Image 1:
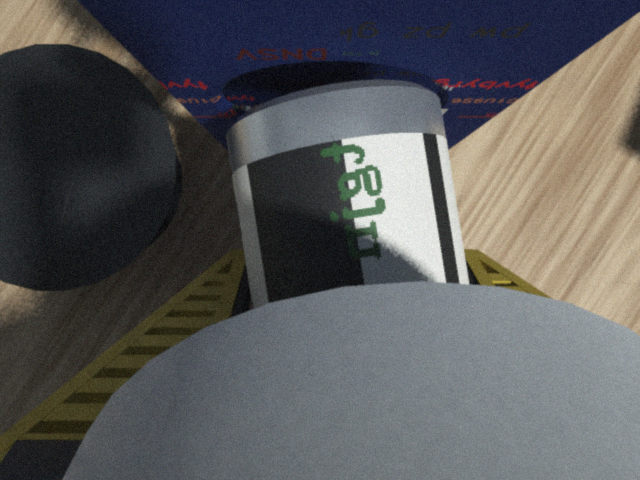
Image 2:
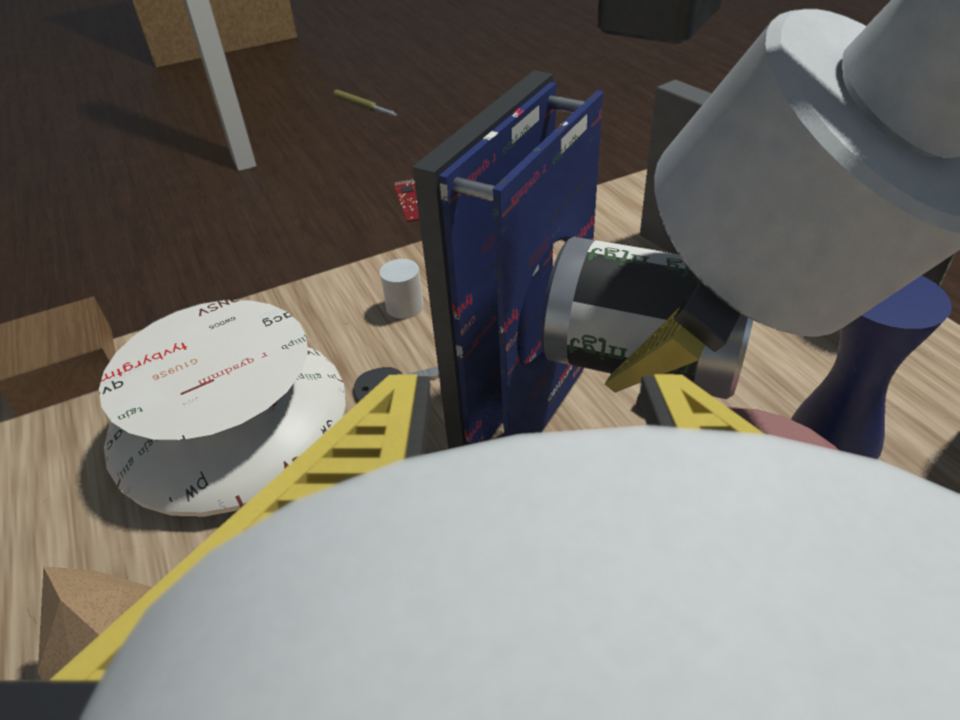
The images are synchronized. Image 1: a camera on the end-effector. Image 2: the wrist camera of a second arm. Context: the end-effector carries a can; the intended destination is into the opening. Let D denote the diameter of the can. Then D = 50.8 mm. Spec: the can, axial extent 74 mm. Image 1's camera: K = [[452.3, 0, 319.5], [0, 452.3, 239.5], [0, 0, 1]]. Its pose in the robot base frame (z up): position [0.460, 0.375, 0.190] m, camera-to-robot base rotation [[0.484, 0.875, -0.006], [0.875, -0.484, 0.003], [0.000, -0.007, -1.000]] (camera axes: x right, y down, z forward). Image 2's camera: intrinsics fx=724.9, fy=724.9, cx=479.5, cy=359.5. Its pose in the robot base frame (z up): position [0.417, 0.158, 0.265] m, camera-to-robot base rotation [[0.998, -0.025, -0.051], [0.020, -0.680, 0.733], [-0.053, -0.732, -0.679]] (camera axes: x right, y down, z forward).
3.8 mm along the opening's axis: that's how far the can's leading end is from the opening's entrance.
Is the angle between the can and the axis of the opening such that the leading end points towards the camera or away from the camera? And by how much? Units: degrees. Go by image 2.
7 degrees towards
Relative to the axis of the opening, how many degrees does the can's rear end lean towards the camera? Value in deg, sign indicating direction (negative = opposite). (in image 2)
-7
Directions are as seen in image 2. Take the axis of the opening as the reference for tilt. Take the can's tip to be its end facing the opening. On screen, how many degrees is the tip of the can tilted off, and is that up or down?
6°, down
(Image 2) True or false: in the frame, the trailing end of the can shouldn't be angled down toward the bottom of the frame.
False
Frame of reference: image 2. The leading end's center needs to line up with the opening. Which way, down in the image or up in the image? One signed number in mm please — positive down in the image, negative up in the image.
3.4
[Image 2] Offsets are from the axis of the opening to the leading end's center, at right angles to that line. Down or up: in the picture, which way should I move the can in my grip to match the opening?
down
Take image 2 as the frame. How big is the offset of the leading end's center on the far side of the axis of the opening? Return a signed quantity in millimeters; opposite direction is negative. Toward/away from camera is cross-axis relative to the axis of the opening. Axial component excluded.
-2.7
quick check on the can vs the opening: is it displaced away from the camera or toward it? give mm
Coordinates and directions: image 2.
toward the camera, 2.7 mm
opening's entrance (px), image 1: (330, 106)
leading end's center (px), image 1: (331, 117)
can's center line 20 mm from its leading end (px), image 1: (344, 198)
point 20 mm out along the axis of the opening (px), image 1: (330, 186)
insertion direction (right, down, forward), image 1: [0.00, -1.00, 0.01]
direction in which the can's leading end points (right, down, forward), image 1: [-0.16, -0.99, 0.00]
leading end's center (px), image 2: (558, 298)
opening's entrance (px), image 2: (549, 304)
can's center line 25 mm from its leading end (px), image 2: (618, 310)
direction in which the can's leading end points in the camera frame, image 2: [-0.93, -0.21, 0.29]
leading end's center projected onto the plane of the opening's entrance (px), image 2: (549, 295)
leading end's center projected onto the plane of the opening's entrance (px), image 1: (331, 101)
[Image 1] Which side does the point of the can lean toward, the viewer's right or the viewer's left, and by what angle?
The viewer's left, 9°
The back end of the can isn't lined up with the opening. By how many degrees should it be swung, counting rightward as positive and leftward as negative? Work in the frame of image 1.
-9°
